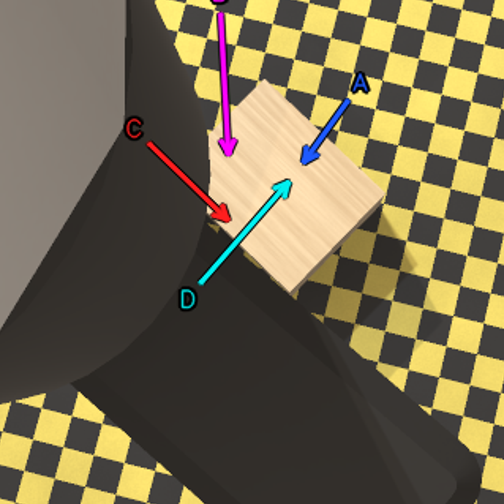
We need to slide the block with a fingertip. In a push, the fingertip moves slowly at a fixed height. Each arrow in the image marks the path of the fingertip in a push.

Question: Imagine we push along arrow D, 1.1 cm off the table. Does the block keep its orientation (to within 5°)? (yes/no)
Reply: yes
